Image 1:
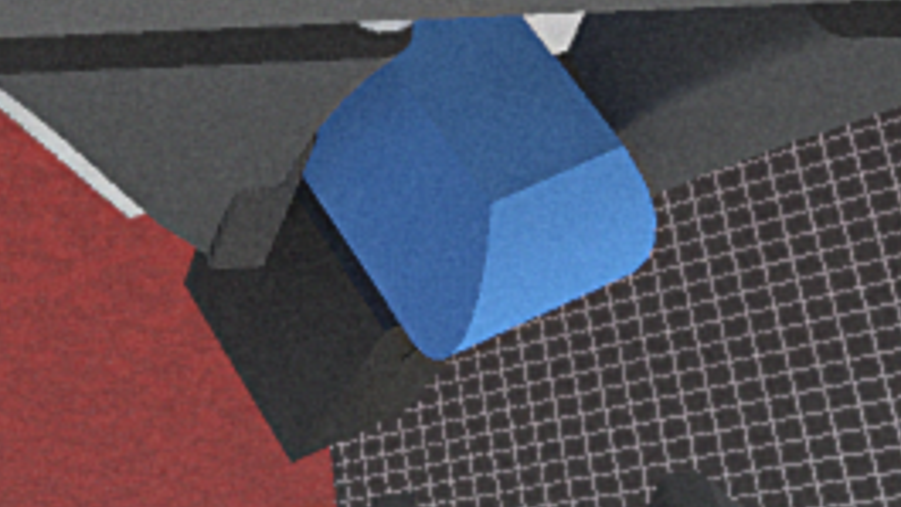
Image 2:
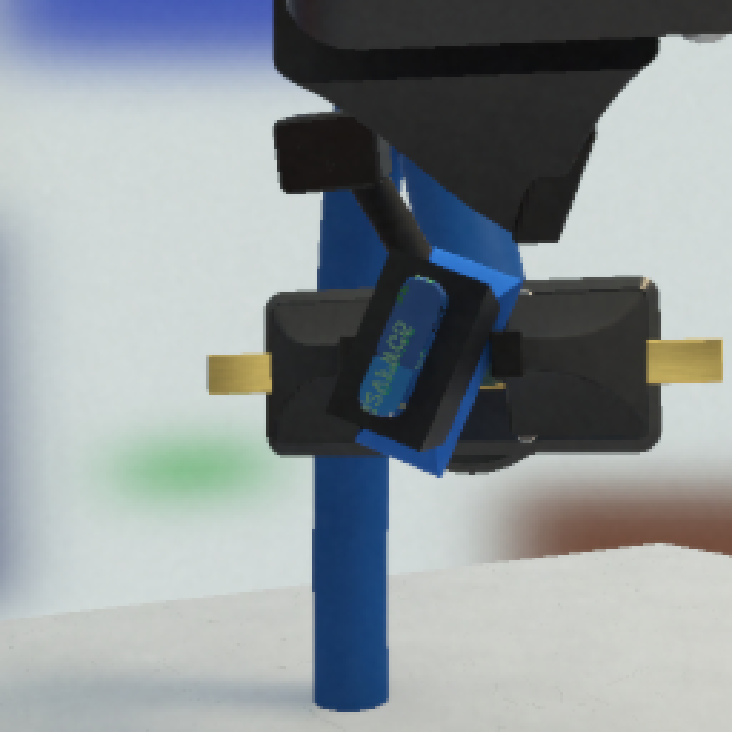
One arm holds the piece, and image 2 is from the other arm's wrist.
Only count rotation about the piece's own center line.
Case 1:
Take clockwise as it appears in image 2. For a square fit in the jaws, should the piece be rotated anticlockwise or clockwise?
anticlockwise
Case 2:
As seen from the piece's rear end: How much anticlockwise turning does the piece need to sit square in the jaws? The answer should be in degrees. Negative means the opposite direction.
-23.5
